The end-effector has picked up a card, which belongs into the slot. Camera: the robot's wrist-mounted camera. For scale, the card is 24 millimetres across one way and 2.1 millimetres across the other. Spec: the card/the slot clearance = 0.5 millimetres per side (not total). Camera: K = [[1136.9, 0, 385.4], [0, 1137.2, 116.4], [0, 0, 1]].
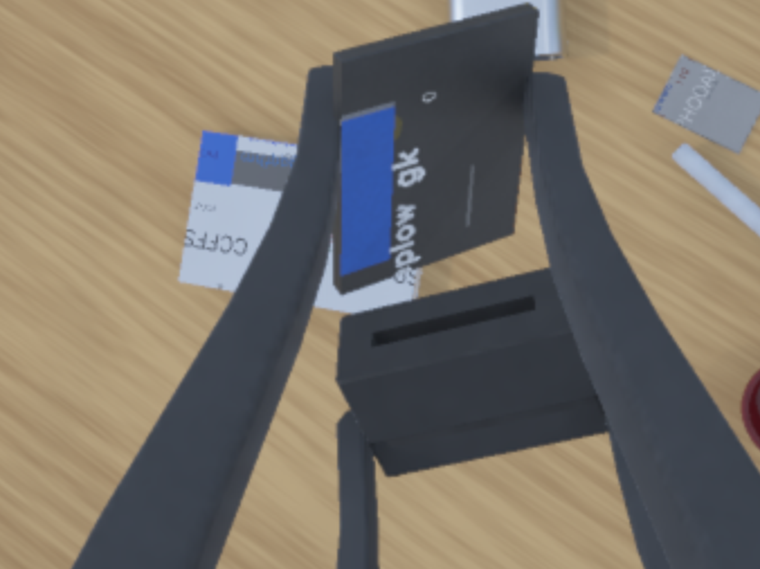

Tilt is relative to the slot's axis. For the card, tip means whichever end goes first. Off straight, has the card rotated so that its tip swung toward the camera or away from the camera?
Away from the camera
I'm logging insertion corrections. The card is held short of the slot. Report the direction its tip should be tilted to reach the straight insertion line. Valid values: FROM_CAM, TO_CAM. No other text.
TO_CAM
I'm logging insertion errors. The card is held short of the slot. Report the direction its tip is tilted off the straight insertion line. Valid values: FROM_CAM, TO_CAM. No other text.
FROM_CAM
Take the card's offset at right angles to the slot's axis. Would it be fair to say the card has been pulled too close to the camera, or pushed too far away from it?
pulled
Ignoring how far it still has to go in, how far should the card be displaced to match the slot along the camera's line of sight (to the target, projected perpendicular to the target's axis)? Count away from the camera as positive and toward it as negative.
+18 mm
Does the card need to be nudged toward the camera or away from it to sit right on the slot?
Away from it
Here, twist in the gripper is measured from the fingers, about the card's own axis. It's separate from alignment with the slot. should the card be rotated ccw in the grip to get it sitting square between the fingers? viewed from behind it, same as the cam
no
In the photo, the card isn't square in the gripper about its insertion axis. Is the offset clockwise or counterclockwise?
Counterclockwise
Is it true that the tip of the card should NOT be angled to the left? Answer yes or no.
yes
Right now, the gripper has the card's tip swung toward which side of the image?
Left
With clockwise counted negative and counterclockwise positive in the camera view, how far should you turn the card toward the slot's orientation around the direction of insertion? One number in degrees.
-30°
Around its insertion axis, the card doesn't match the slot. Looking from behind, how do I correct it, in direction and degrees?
Clockwise by 30°
